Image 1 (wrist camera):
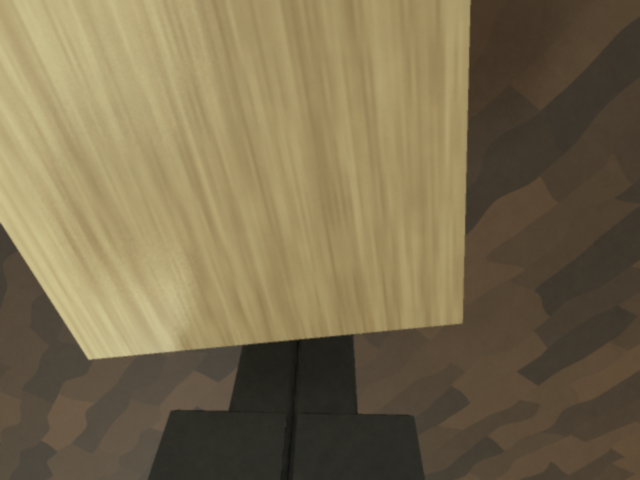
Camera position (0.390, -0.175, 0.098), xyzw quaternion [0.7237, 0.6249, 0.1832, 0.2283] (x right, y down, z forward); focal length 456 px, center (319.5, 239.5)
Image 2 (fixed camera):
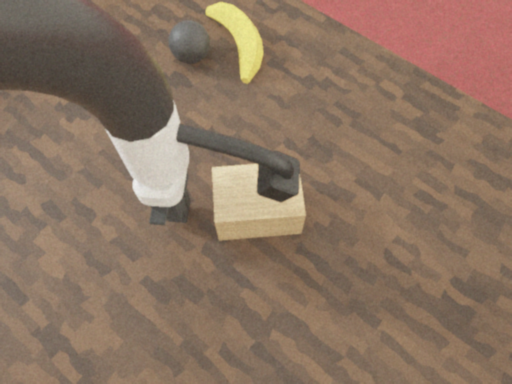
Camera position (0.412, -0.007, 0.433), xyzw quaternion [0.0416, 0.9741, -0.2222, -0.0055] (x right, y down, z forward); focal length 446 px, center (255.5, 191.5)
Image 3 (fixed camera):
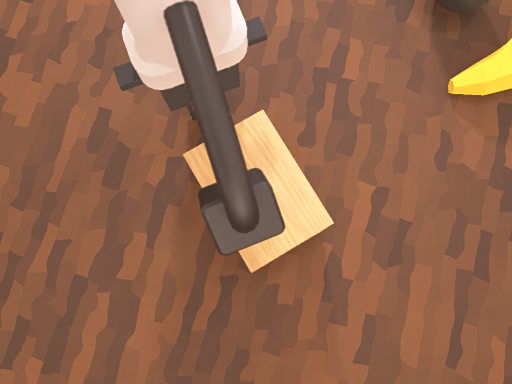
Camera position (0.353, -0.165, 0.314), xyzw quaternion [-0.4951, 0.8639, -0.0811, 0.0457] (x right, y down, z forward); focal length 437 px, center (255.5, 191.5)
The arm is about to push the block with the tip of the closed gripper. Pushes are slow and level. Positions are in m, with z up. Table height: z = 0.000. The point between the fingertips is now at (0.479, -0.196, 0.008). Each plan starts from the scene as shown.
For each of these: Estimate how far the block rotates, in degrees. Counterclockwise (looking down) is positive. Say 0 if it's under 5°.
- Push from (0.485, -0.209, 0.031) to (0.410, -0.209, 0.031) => -18
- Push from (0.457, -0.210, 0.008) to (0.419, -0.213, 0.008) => -10
